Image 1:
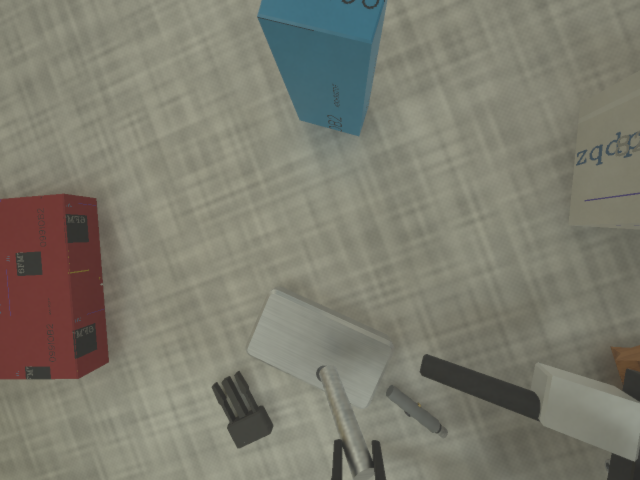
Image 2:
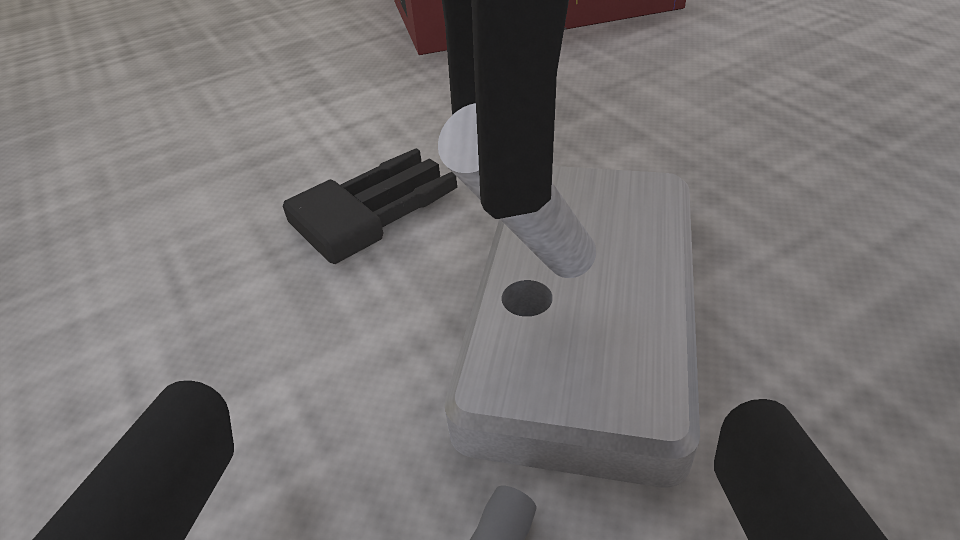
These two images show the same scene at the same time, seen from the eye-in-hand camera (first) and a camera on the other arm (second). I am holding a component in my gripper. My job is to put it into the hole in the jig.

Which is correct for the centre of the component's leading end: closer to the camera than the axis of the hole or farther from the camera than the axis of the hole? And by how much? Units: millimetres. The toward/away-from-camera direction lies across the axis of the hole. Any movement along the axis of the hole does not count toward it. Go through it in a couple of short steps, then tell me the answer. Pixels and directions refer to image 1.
Image 1: leading end at (327, 371), hole at (324, 374)
Image 2: leading end at (570, 253), hole at (527, 297)
Let g be the gap along the axis, d the offset away from image 1's camera, and s the offset to the right in image 1
s ≈ 1.3 mm
In image 1 it looks -1.4 mm out along the axis: 0.48 g + 0.88 d - 0.01 s = -1.4
In image 2 it looks 7.9 mm out along the axis: 0.7 g - 0.07 d - 0.71 s = 7.9
Solving: g = 11.8 mm, d = -8.0 mm
So: Closer, 8.0 mm
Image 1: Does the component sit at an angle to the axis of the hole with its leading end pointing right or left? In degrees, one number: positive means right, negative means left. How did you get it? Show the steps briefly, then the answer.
Leading end at (327, 371)
30 mm back along its center line: (349, 433)
If it were straight, that would be at (322, 410)
The difference has a component of 31.1 px right
At about 2.46 px/mm, that's 31.1 / 2.46 = 12.6 mm
Its back end leans asin(12.6 / 30) = 25° that way, so its leading end points left
So: -25
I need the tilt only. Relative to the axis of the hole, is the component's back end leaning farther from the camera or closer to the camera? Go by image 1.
Farther
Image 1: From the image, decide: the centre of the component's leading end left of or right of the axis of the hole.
Right
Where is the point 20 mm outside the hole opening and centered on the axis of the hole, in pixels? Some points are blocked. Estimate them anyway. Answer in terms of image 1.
(321, 395)
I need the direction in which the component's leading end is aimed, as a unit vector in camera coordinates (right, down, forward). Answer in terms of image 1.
[-0.28, -0.44, 0.85]
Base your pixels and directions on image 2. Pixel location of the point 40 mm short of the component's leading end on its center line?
(487, 154)
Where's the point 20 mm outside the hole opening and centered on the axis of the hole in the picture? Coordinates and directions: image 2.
(525, 217)
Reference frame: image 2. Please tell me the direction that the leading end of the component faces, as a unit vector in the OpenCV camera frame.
[0.39, 0.28, 0.87]
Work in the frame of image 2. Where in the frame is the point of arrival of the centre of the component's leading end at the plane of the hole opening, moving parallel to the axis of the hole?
(568, 299)
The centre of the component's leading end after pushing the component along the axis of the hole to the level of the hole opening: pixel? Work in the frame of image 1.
(329, 360)
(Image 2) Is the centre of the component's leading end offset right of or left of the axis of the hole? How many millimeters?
Right, 8.2 mm
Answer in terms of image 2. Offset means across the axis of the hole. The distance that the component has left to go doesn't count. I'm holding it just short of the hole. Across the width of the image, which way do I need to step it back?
To the left.
